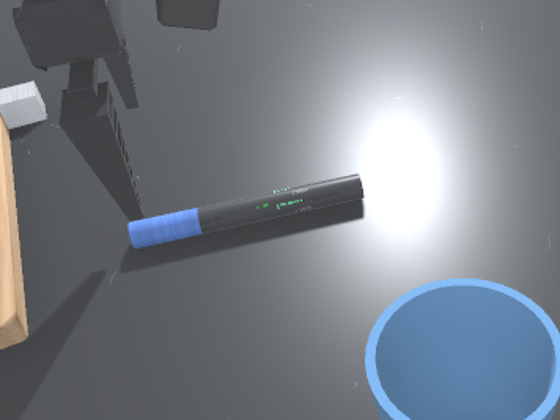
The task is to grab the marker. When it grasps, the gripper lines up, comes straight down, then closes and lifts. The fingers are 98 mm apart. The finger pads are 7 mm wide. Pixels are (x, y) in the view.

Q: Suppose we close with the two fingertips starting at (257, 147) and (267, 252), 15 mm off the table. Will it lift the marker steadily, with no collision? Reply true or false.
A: false
